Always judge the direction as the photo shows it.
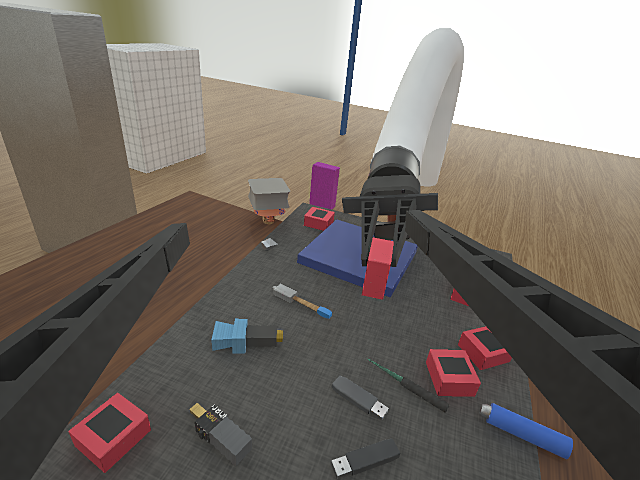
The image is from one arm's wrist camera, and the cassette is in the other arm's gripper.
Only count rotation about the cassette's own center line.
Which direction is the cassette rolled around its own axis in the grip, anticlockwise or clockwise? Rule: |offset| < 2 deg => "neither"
clockwise
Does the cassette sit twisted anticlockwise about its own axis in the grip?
no
